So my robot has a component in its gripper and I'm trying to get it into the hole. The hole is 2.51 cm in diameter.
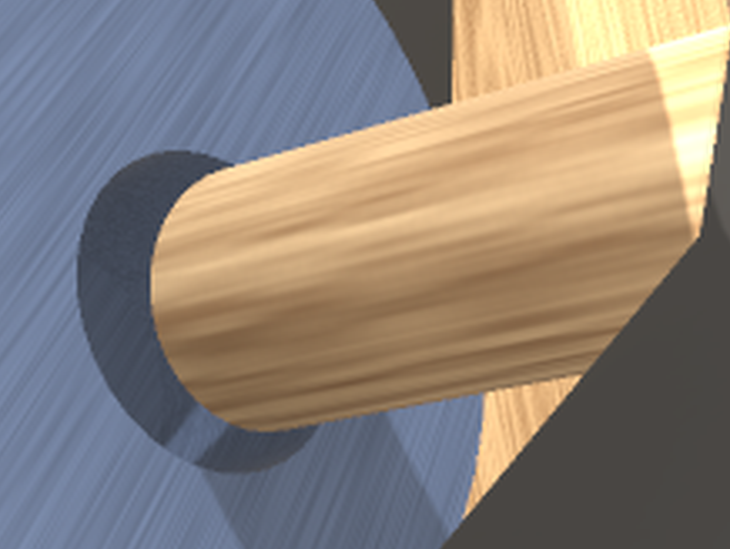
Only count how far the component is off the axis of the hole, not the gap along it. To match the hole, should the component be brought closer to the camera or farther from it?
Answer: Closer
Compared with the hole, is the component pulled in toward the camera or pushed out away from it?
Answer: Pushed out
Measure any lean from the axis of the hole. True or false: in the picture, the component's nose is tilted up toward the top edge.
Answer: True
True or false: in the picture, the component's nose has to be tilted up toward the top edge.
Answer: False
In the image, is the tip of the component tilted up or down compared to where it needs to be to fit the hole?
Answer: up
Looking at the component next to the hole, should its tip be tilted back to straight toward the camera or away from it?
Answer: Its tip should be tilted back toward the camera.
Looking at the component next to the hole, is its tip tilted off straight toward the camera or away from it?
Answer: Its tip is tilted off away from the camera.
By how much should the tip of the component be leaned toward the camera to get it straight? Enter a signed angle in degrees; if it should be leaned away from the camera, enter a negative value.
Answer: 7°
